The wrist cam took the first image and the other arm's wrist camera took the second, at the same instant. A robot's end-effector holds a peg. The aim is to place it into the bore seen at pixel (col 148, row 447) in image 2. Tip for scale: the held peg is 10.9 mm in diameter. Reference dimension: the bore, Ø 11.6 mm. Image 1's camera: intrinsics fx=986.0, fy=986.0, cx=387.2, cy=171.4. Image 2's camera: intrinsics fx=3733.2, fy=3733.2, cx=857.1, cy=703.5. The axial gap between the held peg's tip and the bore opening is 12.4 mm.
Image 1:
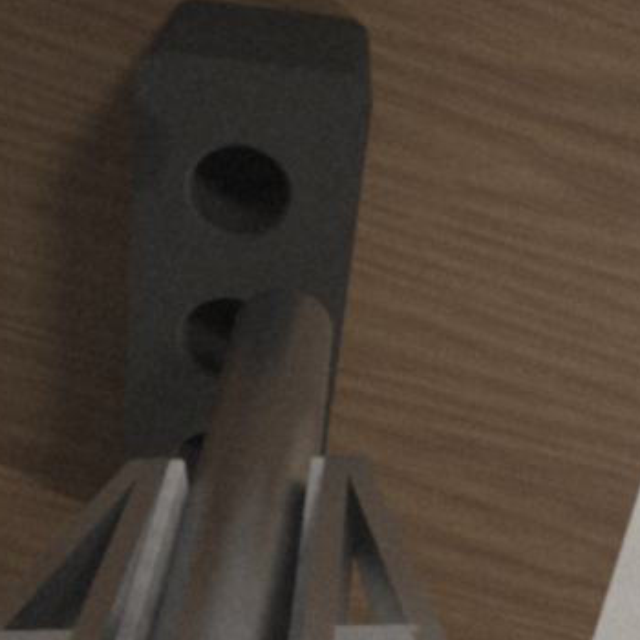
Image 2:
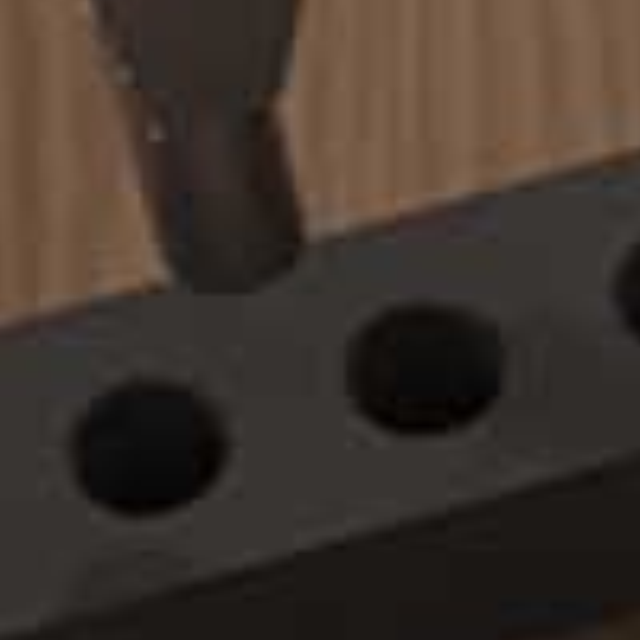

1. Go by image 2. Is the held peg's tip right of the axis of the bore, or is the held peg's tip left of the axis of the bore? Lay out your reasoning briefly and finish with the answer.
Tip at (231, 233), bore at (148, 447)
Gap along the axis ≈ 12.4 mm
Pushed straight in, it lands at (260, 334)
Its miss has a component of 140.0 px right
Scale that way ≈ 13.73 px/mm
Offset = 140.0 / 13.73 = 10.2 mm
Final answer: Right

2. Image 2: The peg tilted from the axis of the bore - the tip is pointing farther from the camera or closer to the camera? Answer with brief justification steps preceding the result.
Tip at (231, 233)
10 mm back along its center line: (209, 150)
If it were straight, that would be at (207, 146)
The difference has a component of 4.4 px closer to the camera
At about 11.42 px/mm, that's 4.4 / 11.42 = 0.4 mm
Its tail end leans asin(0.4 / 10) = 2° that way, so its tip points farther from the camera
Final answer: Farther

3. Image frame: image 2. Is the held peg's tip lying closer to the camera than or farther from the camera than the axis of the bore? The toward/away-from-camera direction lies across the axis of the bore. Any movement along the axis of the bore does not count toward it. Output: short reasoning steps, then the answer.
Image 2: tip at (231, 233), bore at (148, 447)
Image 1: tip at (283, 330), bore at (238, 192)
Let g be the gap along the axis, d the offset away from image 2's camera, and s the offset to the right in image 2
s ≈ 10.2 mm
In image 2 it looks 12.6 mm out along the axis: 0.58 g + 0.82 d - 0.03 s = 12.6
In image 1 it looks 8.5 mm across the axis (right is positive): 0.99 d + 0.15 s = 8.5
Solving: g = 12.3 mm, d = 7.0 mm
Final answer: Farther
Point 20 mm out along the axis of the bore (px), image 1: (216, 282)
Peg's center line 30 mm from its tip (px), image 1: (246, 534)
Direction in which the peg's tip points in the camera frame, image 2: [0.01, 0.46, 0.89]
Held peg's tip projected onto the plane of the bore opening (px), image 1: (290, 272)

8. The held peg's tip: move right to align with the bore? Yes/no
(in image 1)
No

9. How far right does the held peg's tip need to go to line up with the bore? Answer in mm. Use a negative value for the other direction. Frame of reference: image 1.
-7.8
